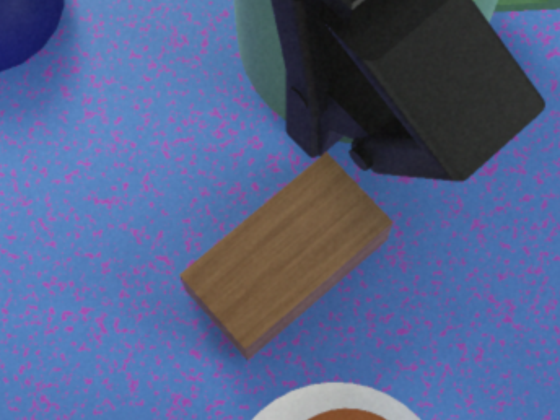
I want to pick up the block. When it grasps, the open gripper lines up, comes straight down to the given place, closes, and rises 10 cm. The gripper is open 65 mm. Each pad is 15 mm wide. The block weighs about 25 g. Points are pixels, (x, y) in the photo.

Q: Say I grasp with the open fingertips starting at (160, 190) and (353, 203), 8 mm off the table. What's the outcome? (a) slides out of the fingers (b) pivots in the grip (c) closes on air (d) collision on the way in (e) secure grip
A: d
